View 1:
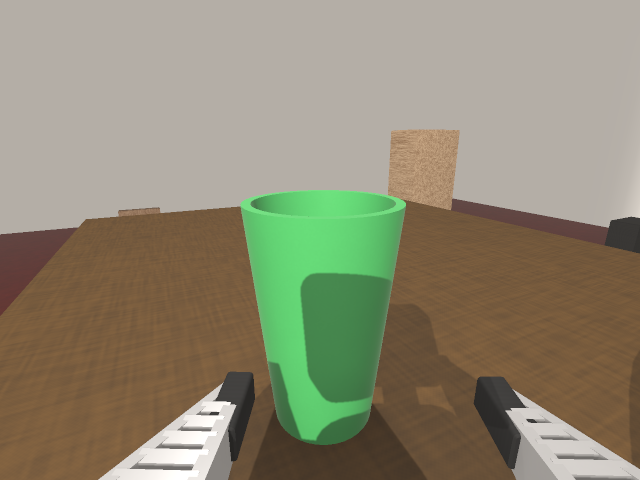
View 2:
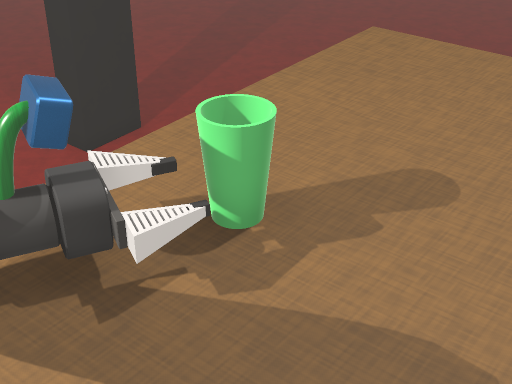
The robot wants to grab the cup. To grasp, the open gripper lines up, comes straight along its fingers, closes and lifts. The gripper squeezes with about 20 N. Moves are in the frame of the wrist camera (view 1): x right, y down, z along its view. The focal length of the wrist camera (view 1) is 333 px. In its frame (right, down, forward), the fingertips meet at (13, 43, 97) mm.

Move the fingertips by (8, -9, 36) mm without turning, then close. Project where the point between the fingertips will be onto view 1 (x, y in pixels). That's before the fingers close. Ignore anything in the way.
(370, 324)

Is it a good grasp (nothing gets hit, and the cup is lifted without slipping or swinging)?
No
